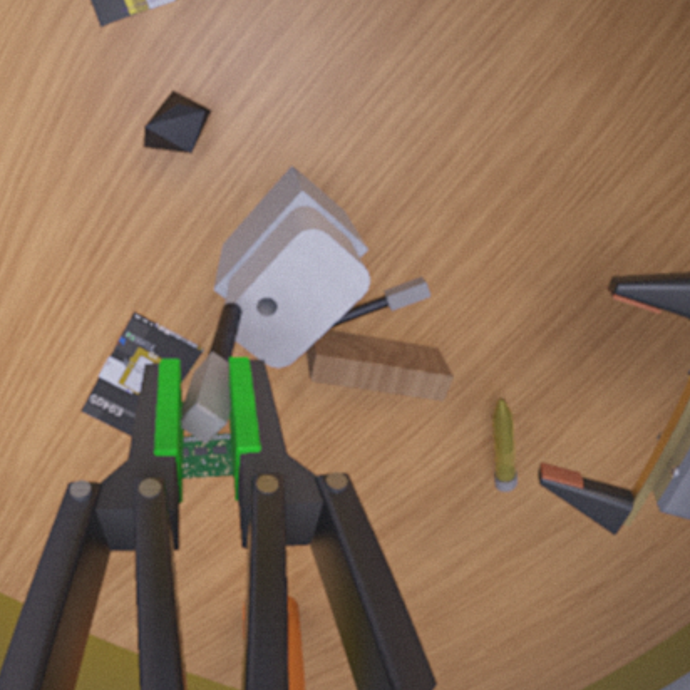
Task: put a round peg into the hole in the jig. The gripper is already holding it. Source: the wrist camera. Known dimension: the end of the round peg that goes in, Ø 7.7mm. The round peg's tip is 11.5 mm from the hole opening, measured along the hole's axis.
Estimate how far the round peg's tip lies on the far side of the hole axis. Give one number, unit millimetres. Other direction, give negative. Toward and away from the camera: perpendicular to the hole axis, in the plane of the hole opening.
-2.9

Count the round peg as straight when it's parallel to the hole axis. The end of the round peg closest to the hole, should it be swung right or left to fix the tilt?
It should be swung left.

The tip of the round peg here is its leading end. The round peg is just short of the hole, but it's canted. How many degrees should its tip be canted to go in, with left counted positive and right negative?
+4°

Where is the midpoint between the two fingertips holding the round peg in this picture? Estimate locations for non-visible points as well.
[205, 386]

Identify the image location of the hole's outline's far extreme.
[266, 316]

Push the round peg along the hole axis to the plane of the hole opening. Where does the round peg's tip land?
[233, 298]

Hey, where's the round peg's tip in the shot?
[232, 311]

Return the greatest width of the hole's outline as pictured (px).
22

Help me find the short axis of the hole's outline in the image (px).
19

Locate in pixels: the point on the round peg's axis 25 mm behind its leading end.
[222, 346]
